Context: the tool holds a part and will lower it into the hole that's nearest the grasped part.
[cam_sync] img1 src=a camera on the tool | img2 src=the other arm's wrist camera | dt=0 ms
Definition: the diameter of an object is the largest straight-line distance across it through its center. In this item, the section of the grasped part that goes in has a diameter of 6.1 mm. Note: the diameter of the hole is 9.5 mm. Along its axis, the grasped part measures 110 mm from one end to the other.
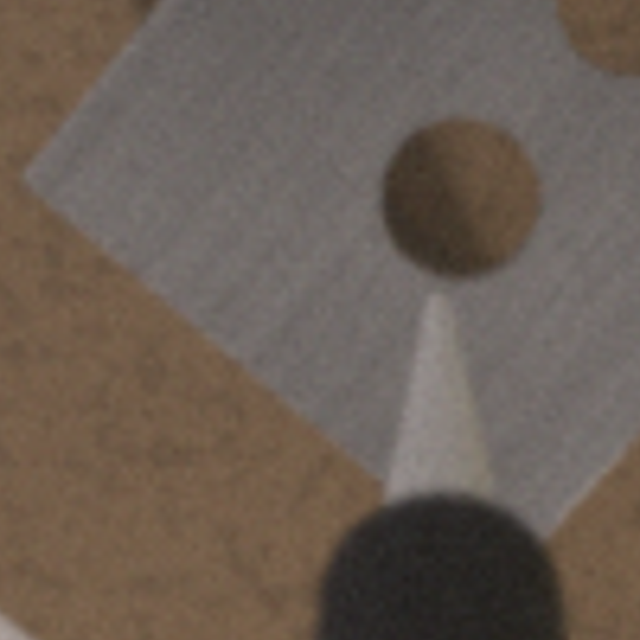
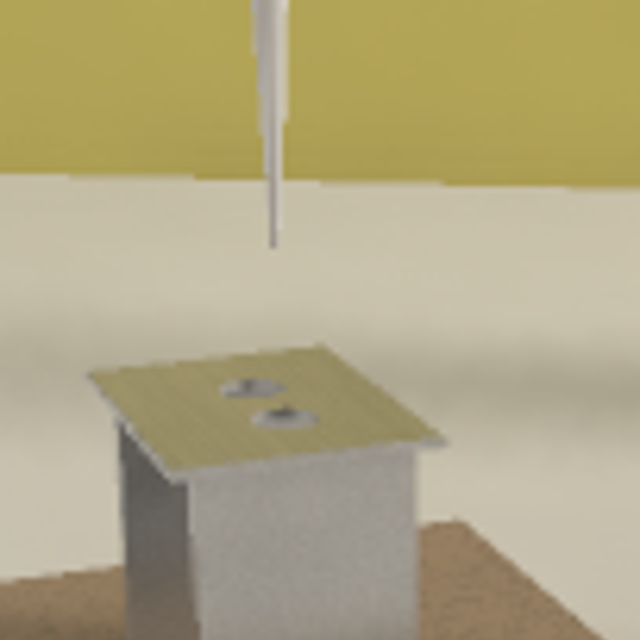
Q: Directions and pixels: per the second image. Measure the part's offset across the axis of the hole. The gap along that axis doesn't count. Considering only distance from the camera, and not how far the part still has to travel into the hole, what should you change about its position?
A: Move it farther from the camera
